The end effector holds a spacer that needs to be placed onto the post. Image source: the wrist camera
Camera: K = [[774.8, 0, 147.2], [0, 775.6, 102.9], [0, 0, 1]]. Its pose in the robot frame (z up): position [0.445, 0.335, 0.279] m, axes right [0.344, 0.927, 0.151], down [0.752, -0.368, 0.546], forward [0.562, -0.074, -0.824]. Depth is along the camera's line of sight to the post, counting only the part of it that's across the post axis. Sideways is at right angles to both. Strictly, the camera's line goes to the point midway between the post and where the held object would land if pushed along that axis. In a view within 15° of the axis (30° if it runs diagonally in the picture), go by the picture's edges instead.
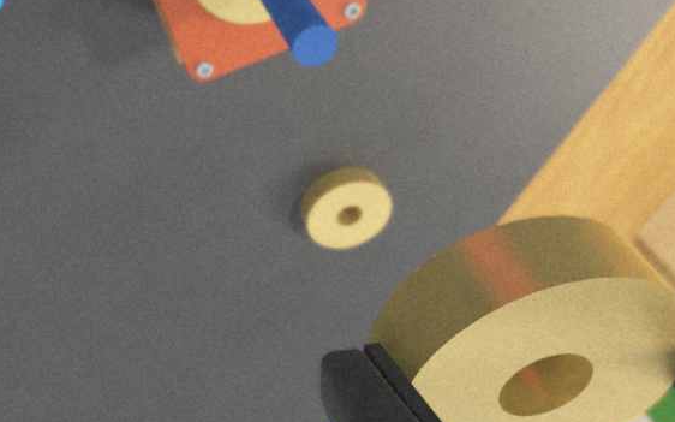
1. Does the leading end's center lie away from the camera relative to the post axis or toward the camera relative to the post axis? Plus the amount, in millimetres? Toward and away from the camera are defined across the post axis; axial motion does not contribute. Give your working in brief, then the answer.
Leading end at (501, 319), post at (315, 45)
Gap along the axis ≈ 86.2 mm
Pushed straight on, it lands at (313, 43)
Its miss has a component of 3.0 px toward the camera
Scale that way ≈ 3.35 px/mm
Offset = 3.0 / 3.35 = 0.9 mm
Answer: Toward, 0.9 mm

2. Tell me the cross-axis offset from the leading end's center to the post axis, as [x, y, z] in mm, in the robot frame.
[0.9, 0.2, 0.0]

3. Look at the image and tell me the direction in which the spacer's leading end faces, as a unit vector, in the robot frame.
[0.00, 0.01, -1.00]

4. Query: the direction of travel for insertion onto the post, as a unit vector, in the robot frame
[0.00, 0.00, -1.00]
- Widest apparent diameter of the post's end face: 47 px
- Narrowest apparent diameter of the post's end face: 37 px
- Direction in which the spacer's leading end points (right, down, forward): [-0.14, -0.55, 0.82]
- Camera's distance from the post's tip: 19.3 cm
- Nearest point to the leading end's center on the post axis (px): (503, 322)
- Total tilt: 1°
